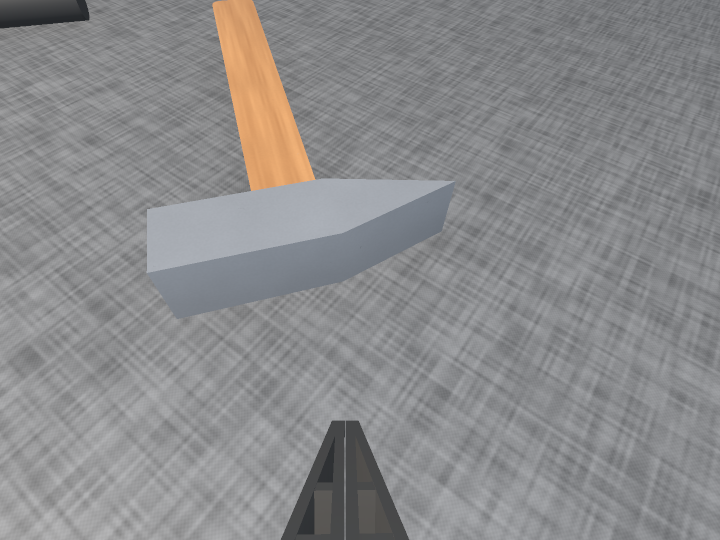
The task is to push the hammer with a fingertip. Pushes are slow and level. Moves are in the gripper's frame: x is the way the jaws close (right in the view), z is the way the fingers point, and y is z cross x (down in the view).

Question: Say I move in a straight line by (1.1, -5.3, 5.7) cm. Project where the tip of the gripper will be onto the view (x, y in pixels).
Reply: (377, 200)

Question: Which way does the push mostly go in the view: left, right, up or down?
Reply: up

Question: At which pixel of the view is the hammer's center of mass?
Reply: (282, 220)

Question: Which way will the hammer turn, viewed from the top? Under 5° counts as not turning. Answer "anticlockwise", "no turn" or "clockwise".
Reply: anticlockwise
